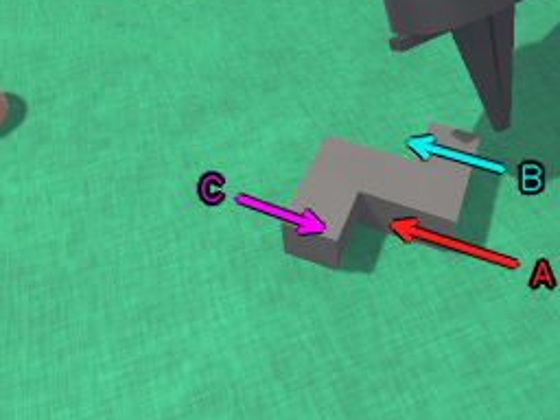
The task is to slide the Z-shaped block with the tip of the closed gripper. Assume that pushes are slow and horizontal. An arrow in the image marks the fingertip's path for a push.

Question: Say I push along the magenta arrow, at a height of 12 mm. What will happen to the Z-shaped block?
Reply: It slides, and turns counterclockwise by about 10° (seen from above).
